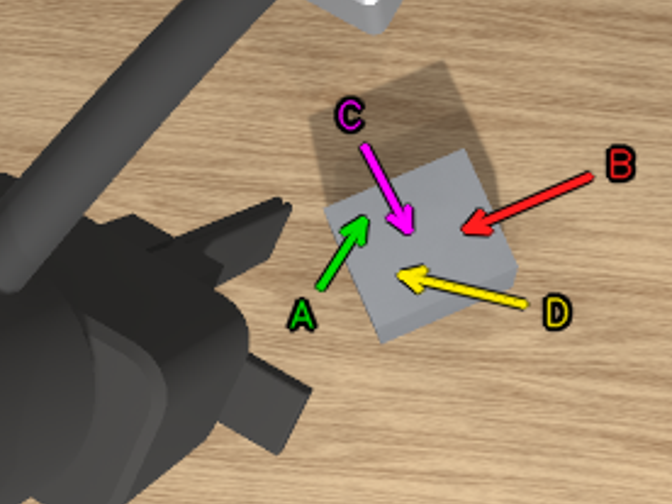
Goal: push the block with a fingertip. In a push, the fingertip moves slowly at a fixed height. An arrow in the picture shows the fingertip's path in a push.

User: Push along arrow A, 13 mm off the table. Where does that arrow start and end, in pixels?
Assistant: From [320, 287] to [363, 220]

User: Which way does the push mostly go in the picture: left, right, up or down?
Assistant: up

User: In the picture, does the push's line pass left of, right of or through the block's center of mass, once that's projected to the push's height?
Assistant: Left of it

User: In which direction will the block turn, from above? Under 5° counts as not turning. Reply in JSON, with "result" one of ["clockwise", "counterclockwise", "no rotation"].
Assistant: {"result": "clockwise"}
